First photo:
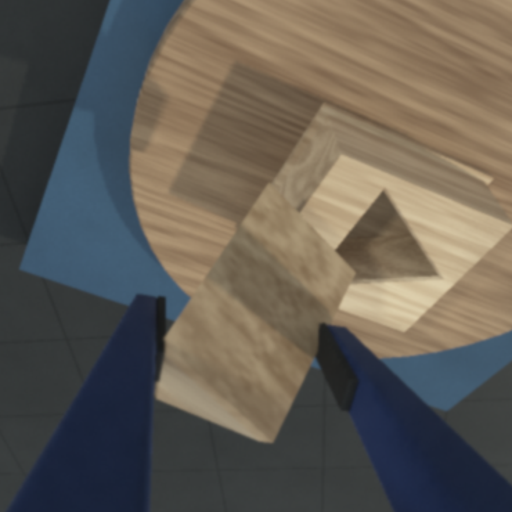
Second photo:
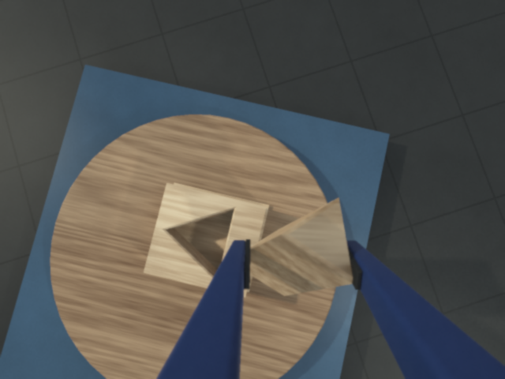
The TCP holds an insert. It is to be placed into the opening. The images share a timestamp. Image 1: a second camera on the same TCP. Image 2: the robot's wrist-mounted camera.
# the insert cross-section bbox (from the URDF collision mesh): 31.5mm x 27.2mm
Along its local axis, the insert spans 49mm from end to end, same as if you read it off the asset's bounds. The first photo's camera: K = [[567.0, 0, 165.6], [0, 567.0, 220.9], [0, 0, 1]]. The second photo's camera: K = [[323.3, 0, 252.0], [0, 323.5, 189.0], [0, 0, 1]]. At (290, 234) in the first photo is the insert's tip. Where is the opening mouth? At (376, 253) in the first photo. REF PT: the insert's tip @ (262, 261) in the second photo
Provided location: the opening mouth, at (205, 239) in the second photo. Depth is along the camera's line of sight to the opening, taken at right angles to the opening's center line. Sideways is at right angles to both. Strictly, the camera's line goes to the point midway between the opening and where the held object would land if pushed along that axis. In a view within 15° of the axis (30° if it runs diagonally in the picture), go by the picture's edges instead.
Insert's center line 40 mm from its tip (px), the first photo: (213, 362)
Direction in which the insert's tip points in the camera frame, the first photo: [0.52, -0.68, 0.52]
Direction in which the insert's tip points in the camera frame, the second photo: [-0.43, 0.36, 0.83]
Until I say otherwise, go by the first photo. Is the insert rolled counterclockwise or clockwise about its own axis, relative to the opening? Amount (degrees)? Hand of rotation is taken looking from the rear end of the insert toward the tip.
Counterclockwise, 13 degrees
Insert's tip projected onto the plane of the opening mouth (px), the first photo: (285, 209)
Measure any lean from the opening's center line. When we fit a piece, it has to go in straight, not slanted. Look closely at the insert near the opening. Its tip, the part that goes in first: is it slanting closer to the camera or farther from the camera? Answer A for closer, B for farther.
A
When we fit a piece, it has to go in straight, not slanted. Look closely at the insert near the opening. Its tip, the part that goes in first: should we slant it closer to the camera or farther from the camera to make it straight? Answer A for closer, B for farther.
B
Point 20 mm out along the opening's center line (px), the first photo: (394, 305)
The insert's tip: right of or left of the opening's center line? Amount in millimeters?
Left, 20.1 mm
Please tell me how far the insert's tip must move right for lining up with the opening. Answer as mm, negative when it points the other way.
20.1
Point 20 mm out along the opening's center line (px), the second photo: (198, 242)
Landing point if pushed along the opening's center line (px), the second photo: (262, 258)
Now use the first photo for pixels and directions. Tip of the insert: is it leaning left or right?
Right.
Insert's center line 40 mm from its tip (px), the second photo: (312, 242)
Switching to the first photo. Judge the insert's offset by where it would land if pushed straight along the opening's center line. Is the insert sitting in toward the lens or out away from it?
in
